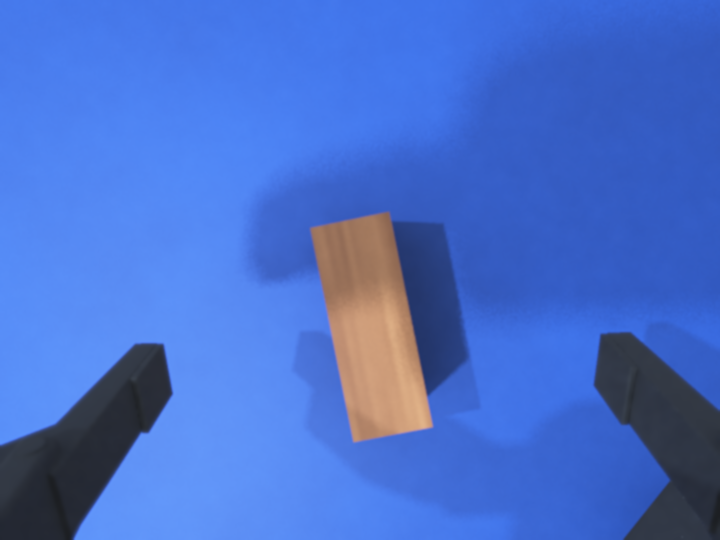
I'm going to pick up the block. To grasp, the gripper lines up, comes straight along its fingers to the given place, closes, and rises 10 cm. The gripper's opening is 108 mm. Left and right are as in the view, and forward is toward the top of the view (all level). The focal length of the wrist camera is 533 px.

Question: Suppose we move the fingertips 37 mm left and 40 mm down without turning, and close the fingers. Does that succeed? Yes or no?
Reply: Yes

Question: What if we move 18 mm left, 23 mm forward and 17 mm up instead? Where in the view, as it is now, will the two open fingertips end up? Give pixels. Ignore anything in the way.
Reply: (62, 281) and (546, 268)
